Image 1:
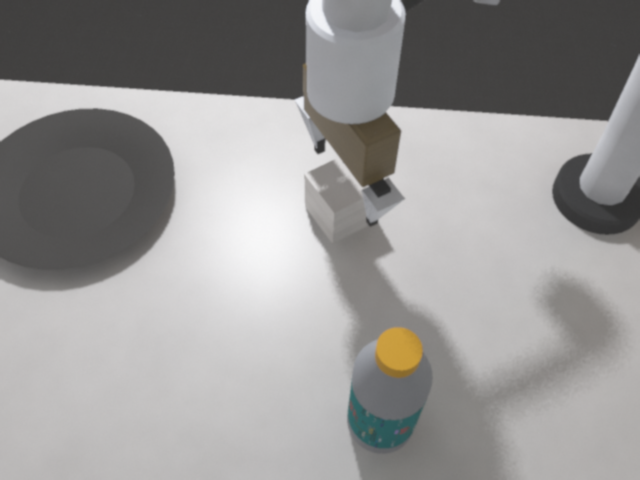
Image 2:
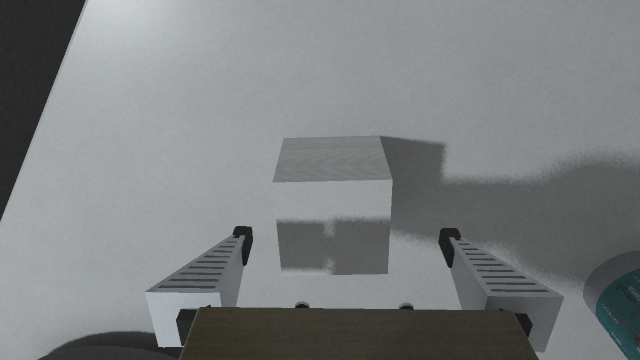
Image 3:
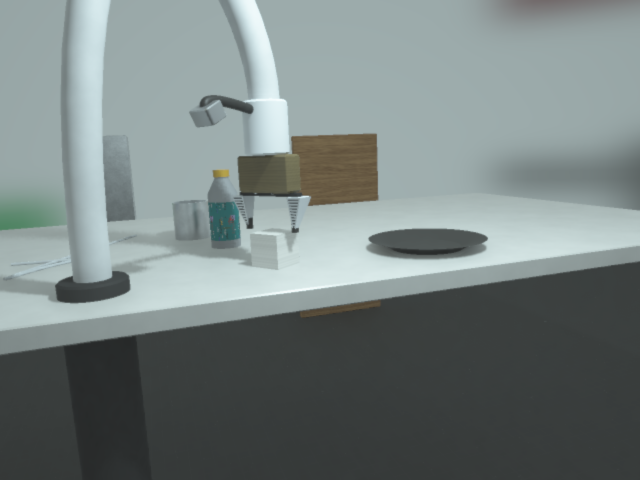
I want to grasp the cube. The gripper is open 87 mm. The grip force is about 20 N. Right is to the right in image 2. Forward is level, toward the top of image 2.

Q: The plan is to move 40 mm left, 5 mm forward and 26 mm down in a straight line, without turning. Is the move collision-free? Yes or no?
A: No
